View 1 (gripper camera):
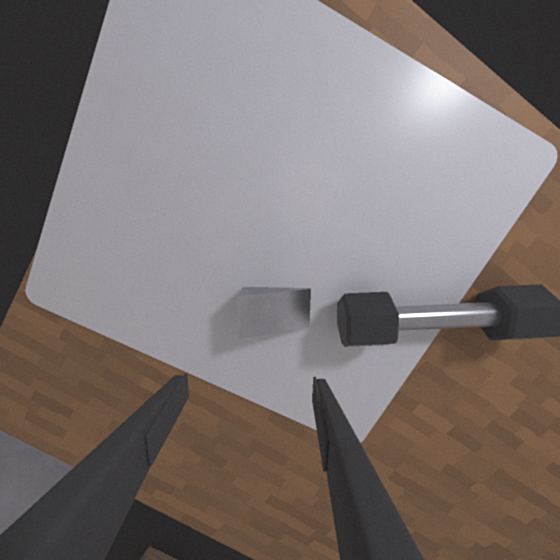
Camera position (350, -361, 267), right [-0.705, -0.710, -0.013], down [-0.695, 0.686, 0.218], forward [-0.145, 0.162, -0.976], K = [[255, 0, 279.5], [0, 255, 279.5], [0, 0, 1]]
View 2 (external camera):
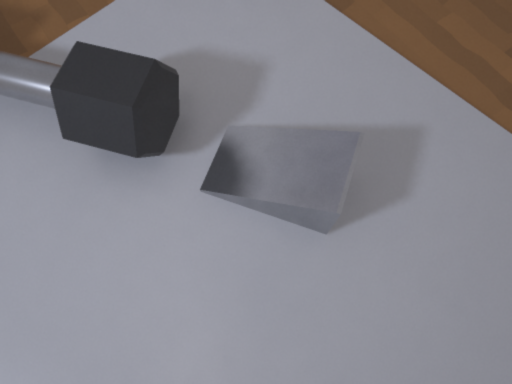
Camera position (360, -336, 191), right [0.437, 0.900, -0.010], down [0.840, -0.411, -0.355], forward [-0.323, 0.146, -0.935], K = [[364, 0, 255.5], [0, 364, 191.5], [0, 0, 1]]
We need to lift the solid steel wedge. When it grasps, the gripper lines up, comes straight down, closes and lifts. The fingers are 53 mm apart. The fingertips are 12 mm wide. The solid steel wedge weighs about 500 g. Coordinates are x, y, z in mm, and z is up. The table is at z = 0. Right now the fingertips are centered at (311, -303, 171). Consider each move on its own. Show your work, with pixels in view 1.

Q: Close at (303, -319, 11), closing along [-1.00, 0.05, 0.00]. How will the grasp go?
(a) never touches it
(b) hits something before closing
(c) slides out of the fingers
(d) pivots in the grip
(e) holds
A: Open fingertips: (268, 266) and (302, 303)
Their height above the table: 11 mm
Way in: clear.
The fingers overlap it by 6 mm from their tips.
They meet a corner or a slope.
That's too steep for friction to hold.
Answer: c

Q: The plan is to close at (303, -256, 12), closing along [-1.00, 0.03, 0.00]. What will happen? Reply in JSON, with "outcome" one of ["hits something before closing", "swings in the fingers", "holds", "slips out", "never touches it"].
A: Open fingertips: (226, 307) and (261, 342)
Their height above the table: 12 mm
Way in: clear.
The fingers overlap it by 25 mm from their tips.
They meet a corner or a slope.
That's too steep for friction to hold.
Answer: {"outcome": "slips out"}

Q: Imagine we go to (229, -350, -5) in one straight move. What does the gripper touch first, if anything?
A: Path of the gripper's tip: (250, 386) to (352, 308)
Height above the table: 171 mm to -5 mm
After 138 mm, a finger hits the dumbbell at (367, 315).
Answer: The dumbbell
